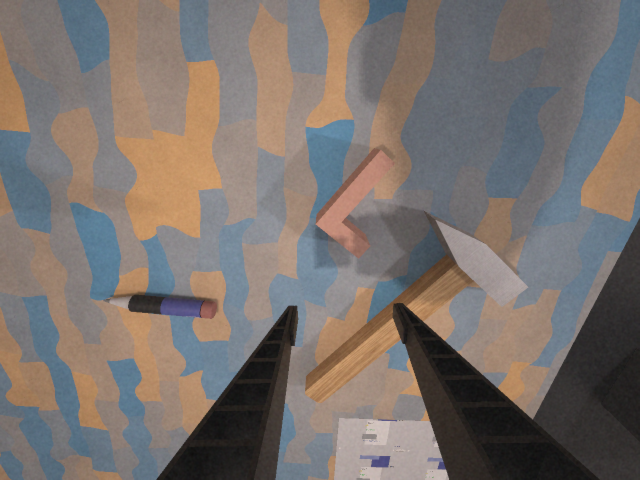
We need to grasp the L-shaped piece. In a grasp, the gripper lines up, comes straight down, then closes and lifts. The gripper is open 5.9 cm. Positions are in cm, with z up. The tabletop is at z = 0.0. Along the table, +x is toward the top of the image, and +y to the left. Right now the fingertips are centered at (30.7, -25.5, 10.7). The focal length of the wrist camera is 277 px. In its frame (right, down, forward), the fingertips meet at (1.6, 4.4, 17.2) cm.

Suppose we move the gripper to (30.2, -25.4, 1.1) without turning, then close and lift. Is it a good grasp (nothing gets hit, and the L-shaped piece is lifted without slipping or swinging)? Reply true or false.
false

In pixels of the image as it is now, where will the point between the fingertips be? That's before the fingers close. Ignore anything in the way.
(336, 255)

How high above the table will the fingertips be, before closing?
1.1 cm

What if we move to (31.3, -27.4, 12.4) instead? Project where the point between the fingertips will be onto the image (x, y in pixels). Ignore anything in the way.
(380, 320)

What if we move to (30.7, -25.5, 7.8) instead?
(342, 286)
